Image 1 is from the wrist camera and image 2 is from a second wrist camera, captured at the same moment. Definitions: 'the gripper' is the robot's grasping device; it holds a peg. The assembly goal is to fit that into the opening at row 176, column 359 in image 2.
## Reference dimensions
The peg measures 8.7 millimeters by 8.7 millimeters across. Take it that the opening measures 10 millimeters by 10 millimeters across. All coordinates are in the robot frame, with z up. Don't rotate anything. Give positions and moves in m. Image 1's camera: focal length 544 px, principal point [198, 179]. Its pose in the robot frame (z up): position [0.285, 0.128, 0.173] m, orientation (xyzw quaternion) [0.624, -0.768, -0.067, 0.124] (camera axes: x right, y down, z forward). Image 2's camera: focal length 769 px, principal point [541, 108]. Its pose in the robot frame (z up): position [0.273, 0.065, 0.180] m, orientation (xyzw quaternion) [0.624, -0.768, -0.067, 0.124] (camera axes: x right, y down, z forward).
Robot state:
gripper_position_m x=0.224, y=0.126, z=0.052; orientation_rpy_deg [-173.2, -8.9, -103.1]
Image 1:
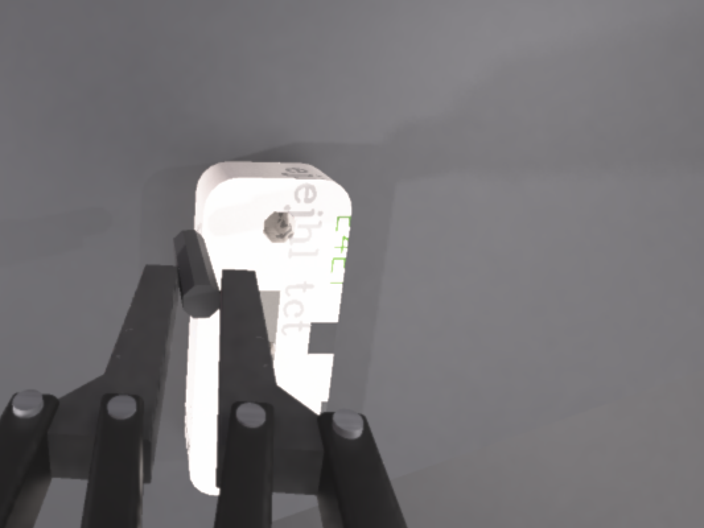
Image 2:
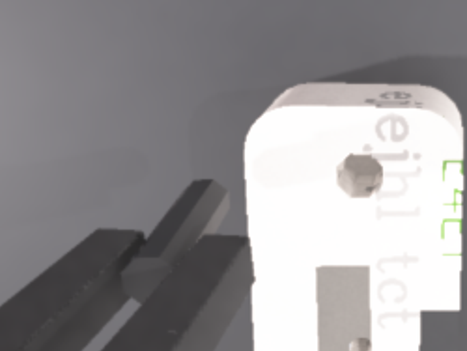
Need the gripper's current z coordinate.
0.052 m
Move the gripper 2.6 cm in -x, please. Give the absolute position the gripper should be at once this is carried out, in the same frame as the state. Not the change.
x=0.198, y=0.126, z=0.052
